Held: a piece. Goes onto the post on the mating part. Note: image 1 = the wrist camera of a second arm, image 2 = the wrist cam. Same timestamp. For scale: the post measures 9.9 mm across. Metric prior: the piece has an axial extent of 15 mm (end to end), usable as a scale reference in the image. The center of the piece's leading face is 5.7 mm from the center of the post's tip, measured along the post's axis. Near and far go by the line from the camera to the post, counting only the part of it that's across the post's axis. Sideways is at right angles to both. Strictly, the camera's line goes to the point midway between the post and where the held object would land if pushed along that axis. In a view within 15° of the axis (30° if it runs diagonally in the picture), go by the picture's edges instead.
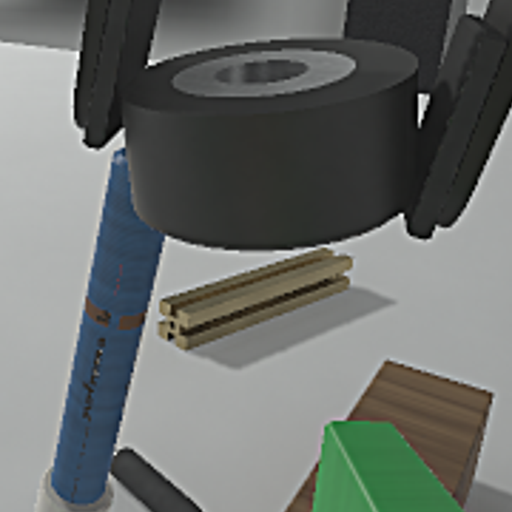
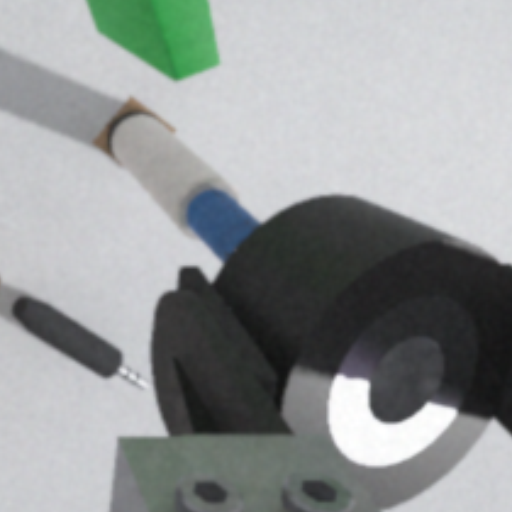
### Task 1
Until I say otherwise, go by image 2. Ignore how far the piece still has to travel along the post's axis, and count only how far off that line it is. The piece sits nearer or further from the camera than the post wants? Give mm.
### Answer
Nearer, 22 mm.
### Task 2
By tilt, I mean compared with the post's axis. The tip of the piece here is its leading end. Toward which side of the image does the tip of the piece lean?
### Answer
Left
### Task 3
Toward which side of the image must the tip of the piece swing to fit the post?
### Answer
Right
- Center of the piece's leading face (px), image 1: [268, 193]
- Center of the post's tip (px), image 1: [148, 156]
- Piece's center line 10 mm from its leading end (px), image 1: [263, 111]
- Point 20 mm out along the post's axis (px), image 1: [178, 16]
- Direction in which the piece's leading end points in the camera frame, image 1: [0.15, 0.92, 0.36]
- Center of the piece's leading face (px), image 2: [300, 318]
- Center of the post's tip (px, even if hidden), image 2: [399, 399]
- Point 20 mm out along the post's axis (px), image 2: [503, 502]
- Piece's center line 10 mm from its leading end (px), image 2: [369, 360]
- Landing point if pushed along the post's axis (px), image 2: [279, 296]
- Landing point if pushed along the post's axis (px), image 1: [256, 235]
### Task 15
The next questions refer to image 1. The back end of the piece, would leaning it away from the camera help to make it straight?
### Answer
No
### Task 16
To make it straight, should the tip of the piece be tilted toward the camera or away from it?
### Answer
The tip should be tilted 2° away from the camera.
